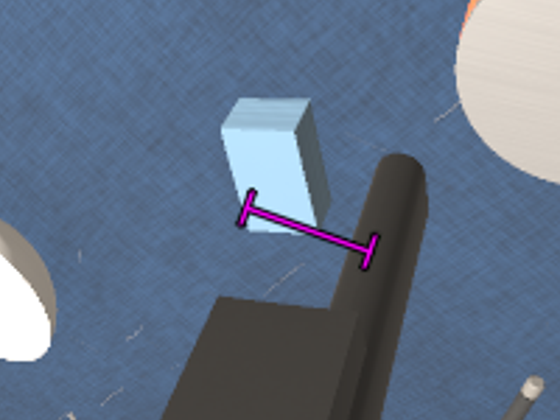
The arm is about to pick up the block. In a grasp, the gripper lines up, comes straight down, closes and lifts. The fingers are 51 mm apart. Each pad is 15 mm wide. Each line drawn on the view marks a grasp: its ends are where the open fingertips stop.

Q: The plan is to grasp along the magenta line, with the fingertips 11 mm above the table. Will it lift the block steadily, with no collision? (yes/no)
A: no
